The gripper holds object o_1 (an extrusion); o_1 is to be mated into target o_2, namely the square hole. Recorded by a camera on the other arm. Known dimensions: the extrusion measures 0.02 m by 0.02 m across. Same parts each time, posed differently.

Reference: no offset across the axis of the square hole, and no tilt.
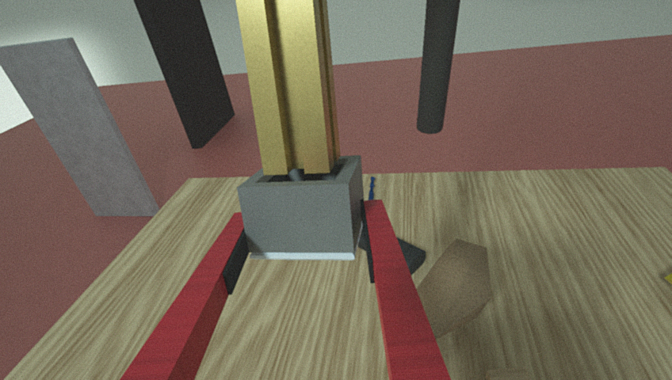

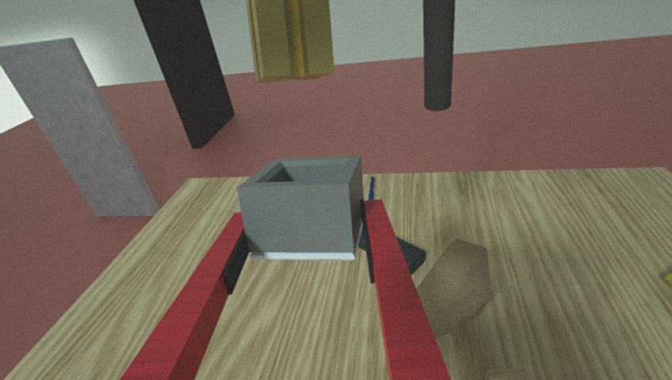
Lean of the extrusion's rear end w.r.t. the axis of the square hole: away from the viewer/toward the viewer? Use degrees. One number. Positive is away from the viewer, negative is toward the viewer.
5
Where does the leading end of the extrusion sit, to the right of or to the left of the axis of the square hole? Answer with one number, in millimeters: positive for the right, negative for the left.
-0.4
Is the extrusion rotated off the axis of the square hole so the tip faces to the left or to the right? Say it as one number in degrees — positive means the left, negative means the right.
1
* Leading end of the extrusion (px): (292, 78)
